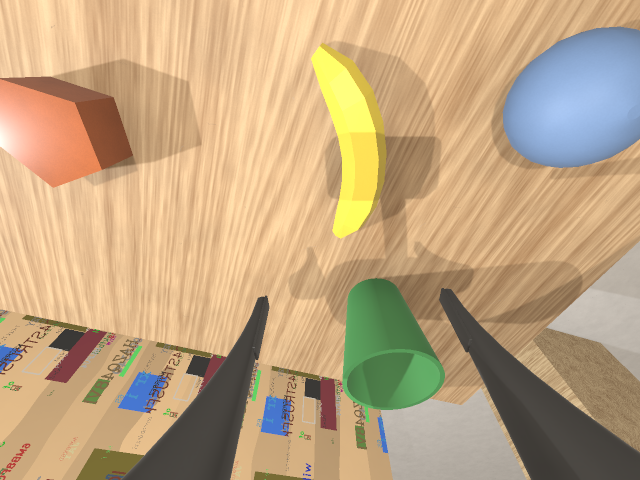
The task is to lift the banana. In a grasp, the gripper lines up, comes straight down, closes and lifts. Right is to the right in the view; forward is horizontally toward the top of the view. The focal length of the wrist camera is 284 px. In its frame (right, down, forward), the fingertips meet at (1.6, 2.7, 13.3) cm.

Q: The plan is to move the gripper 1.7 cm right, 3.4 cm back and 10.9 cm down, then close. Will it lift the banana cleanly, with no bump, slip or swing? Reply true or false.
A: false
